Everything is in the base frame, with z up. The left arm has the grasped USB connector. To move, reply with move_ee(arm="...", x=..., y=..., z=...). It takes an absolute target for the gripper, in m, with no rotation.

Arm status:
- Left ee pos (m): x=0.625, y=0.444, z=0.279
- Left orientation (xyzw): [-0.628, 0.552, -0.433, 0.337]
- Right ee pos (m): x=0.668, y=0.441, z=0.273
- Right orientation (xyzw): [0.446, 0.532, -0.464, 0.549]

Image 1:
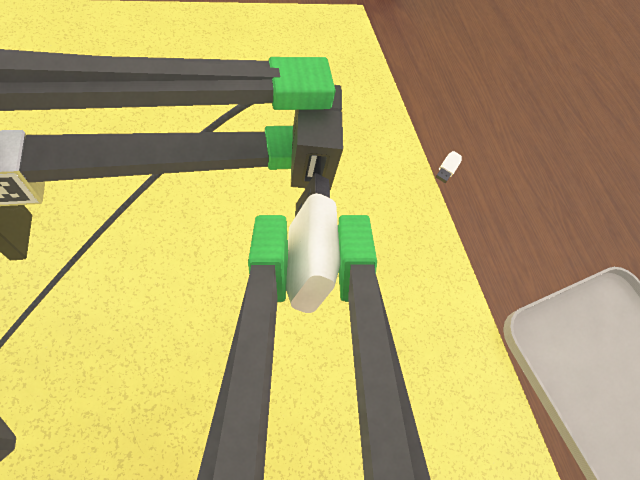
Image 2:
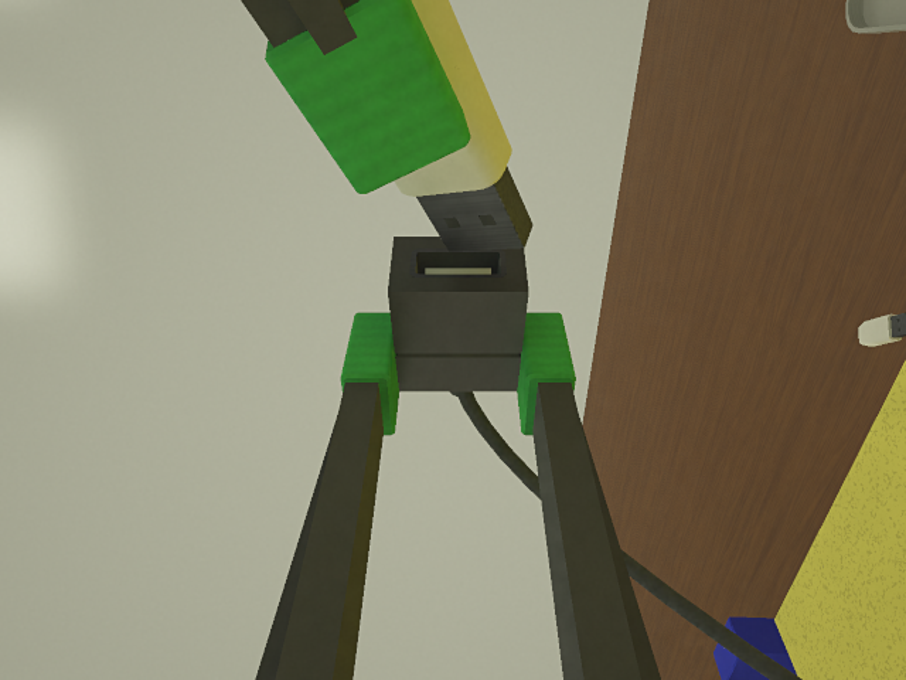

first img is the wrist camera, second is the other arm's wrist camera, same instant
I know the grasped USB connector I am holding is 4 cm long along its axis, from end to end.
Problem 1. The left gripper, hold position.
move_ee(arm="left", x=0.625, y=0.444, z=0.279)
